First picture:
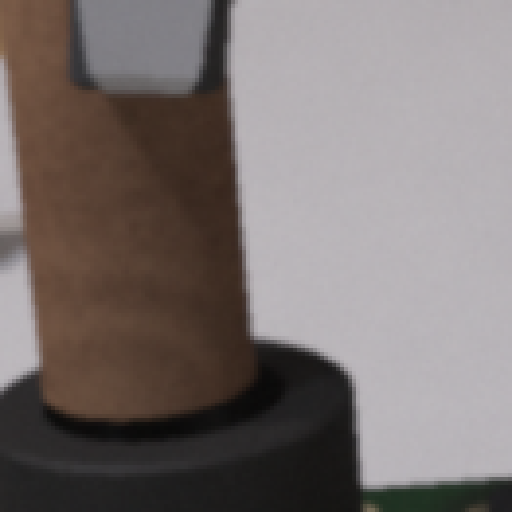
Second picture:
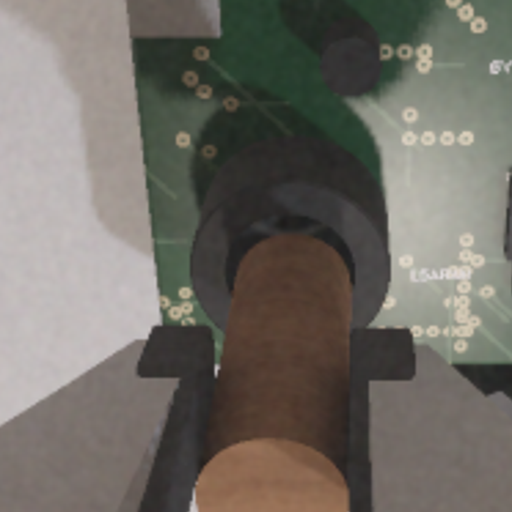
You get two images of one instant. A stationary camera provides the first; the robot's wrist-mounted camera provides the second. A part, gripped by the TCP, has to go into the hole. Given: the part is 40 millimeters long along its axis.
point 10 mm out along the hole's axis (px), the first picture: [149, 249]
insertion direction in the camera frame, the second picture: [0.01, -0.52, 0.85]
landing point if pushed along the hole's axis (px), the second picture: [293, 279]
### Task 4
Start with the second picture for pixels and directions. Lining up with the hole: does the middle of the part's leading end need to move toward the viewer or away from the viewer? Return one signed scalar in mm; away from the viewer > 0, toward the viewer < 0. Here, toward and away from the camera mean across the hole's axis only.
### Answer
-1
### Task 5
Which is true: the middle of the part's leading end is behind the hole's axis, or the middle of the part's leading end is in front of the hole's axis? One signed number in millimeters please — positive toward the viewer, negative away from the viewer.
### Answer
-1
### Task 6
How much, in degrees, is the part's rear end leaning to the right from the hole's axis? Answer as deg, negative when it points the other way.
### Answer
0
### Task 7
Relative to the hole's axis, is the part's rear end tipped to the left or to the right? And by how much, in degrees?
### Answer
0 degrees
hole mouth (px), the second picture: [290, 273]
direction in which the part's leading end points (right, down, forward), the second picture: [0.01, -0.52, 0.85]
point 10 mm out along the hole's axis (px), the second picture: [285, 315]
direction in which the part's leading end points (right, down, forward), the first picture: [0.12, 0.88, 0.45]
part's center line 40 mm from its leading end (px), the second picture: [272, 498]
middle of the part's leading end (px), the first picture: [149, 380]
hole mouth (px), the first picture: [164, 398]
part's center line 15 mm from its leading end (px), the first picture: [125, 154]
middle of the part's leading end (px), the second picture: [293, 285]
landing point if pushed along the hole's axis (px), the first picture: [151, 401]
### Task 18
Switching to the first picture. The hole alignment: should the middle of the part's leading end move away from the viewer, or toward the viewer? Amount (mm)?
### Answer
0 mm
